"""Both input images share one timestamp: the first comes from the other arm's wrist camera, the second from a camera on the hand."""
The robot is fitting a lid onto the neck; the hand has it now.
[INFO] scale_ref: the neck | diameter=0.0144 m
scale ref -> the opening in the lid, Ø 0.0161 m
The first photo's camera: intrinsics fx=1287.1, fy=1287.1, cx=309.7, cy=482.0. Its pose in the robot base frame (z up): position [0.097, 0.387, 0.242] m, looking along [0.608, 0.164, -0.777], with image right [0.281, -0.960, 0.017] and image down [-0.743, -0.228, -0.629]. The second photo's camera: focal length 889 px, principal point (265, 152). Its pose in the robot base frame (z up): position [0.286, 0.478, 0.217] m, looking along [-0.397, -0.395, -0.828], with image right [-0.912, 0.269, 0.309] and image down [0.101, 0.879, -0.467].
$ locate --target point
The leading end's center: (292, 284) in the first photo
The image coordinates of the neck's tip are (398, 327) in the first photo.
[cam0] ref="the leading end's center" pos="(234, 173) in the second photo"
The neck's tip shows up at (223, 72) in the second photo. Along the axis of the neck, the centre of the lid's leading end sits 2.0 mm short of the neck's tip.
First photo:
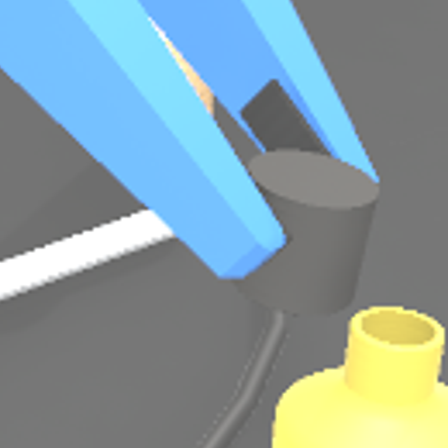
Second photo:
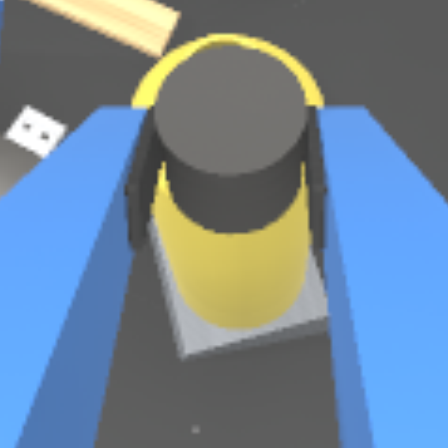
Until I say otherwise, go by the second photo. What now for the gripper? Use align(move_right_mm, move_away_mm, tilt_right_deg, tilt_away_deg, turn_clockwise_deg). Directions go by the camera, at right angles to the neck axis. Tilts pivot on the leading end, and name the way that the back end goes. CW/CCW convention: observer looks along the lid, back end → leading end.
align(-0.4, 17.9, -1, -6, 0)
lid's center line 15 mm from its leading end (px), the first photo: (310, 194)
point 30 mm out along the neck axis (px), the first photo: (429, 132)
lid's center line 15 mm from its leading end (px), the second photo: (231, 118)
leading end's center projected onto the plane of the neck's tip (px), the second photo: (234, 179)
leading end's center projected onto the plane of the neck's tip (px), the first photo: (290, 296)
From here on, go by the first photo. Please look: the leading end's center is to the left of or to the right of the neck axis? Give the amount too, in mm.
left, 16.8 mm
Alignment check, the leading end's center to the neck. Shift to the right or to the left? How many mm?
right, 16.8 mm
